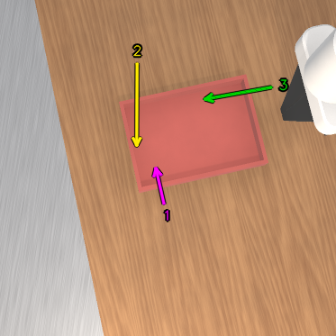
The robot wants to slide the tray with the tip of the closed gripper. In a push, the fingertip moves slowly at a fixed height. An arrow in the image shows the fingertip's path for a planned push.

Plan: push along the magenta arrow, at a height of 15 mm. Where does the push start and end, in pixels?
From [163, 203] to [155, 168]

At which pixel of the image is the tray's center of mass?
[192, 134]

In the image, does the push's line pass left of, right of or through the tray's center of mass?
Left of it

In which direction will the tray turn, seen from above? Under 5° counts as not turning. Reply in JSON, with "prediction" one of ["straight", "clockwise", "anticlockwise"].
{"prediction": "clockwise"}
